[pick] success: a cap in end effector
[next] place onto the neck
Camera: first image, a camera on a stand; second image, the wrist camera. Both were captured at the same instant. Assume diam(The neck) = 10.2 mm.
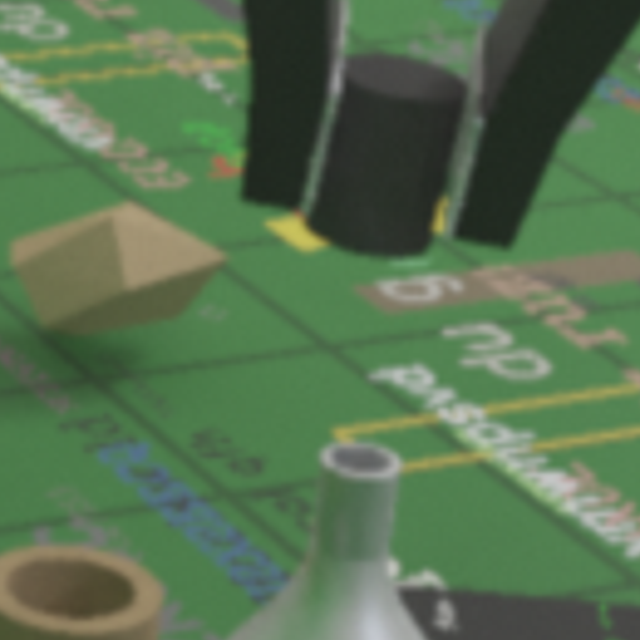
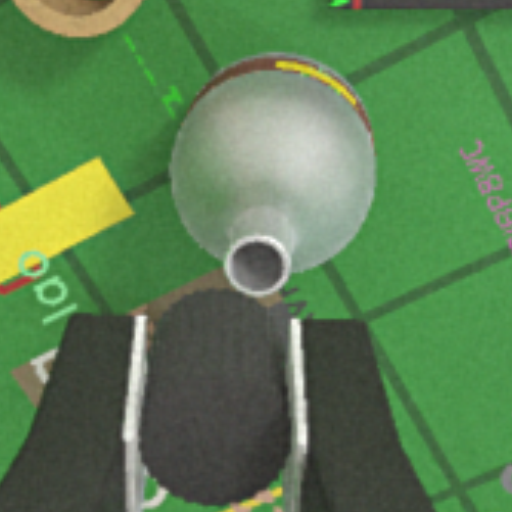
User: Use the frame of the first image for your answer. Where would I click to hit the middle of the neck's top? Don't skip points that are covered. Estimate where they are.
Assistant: [360, 459]
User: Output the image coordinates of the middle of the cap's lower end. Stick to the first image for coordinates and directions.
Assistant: [366, 232]
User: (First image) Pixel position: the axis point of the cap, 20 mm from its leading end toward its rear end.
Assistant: [399, 87]
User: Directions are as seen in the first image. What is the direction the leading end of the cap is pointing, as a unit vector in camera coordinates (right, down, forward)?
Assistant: [-0.11, 0.89, 0.45]
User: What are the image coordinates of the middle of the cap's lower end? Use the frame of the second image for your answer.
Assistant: [217, 347]
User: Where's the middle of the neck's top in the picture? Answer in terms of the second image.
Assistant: [257, 266]
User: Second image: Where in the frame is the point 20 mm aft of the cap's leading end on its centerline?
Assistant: [215, 434]
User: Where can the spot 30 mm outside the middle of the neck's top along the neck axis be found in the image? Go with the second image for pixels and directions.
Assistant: [240, 362]
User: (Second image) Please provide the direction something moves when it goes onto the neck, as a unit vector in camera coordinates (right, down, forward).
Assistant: [0.07, -0.35, 0.93]
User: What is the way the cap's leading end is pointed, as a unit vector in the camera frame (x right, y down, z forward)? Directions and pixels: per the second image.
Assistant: [-0.02, -0.35, 0.94]
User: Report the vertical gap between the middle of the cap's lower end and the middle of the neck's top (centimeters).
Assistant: 3.09 cm
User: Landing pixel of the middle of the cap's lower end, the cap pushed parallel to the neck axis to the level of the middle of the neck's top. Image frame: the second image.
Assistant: [238, 251]
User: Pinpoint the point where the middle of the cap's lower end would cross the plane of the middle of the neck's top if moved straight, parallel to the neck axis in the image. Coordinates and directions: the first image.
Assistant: [338, 449]
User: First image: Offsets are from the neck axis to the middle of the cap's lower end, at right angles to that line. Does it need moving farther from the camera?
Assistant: No.
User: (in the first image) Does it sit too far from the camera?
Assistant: Yes.
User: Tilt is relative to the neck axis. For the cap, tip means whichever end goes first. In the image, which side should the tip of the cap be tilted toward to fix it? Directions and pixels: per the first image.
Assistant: Right
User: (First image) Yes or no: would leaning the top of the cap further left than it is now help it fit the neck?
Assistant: yes
